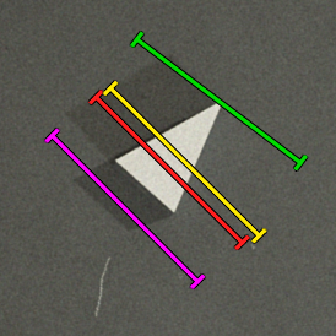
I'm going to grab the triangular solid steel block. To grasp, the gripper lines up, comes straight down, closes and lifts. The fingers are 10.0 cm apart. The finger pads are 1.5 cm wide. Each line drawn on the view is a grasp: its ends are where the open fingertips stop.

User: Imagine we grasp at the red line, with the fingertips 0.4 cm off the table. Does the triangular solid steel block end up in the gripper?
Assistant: Yes
